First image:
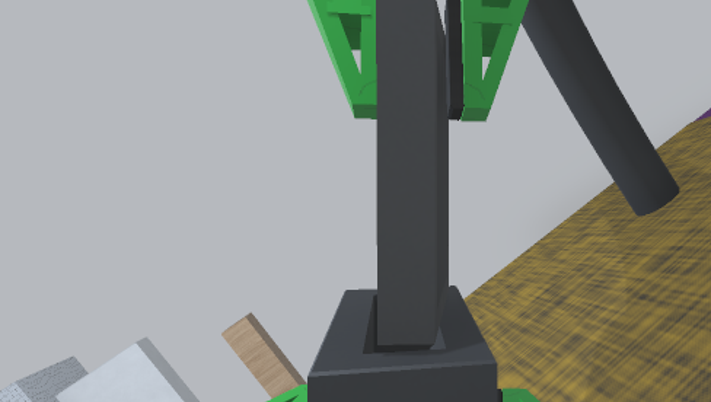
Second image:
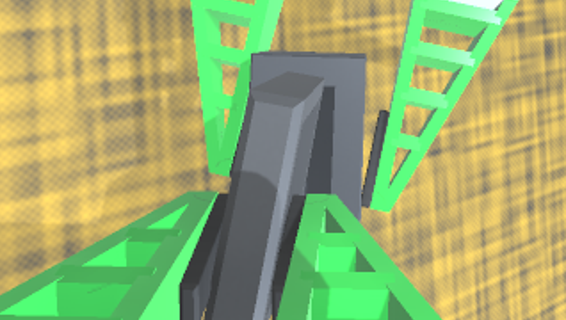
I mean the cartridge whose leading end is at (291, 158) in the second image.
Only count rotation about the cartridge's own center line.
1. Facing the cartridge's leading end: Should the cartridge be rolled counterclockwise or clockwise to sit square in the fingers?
Clockwise

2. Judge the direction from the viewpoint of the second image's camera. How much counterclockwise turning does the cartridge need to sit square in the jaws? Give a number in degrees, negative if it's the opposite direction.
8.4
